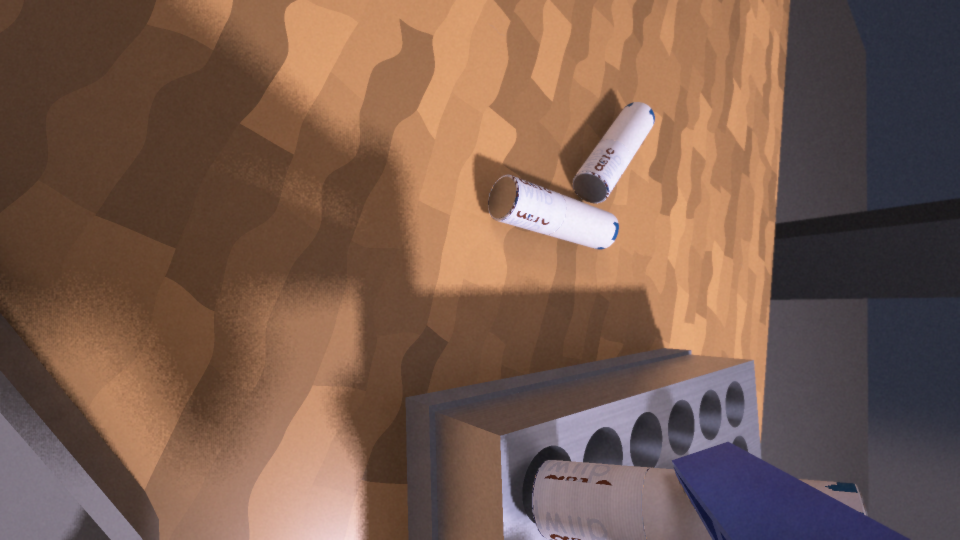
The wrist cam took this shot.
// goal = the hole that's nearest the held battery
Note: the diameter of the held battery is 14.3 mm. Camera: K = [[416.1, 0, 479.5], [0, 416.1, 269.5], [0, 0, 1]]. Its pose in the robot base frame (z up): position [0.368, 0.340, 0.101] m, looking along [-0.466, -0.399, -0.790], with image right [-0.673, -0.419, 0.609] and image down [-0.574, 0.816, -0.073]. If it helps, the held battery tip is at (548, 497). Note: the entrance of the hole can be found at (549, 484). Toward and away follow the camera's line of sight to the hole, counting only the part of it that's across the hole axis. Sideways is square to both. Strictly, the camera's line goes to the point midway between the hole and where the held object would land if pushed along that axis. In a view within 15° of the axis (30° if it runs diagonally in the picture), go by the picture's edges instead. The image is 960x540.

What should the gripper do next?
Swing the held battery's back end 15 degrees toward the bottom of the picture and 10 degrees nearer to the camera, pivoting on its leading end. Move the held battery 0.002 m toward the top of the picture and 0.002 m further from the camera. Then slide it straight in.
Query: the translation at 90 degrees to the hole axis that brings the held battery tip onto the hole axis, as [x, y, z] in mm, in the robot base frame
[-1.5, -2.4, 0.0]
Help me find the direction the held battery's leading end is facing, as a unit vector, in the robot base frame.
[0.16, 0.26, -0.95]
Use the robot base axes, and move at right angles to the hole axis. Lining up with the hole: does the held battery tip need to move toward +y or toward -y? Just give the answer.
-y
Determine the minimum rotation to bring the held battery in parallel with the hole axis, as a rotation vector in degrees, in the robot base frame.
[-15, 9, 0]
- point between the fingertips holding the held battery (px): (719, 513)
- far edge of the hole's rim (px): (571, 495)
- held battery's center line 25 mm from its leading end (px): (678, 515)
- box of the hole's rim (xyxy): [522, 445, 573, 525]
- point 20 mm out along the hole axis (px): (633, 522)
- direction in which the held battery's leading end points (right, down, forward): [-0.79, 0.19, 0.58]
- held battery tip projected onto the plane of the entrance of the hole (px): (541, 494)
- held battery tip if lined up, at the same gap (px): (556, 487)
